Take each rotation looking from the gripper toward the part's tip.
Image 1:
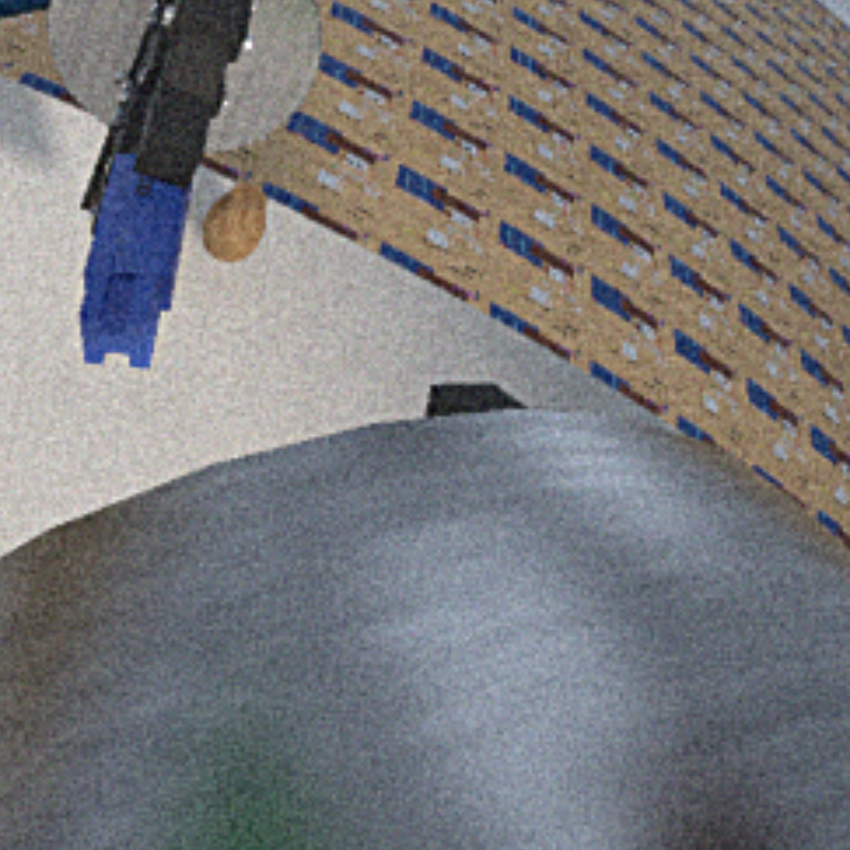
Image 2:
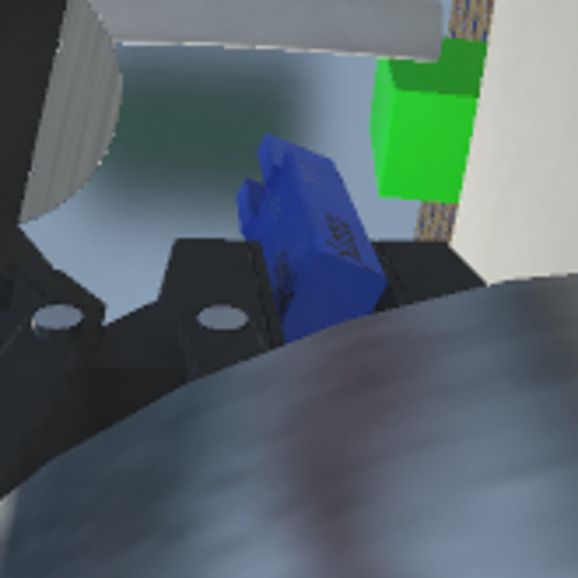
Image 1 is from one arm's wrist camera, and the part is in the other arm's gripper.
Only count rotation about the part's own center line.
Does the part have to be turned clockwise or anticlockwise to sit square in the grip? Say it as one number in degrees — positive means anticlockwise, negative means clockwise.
21

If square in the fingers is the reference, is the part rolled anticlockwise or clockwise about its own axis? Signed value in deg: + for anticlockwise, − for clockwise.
-21
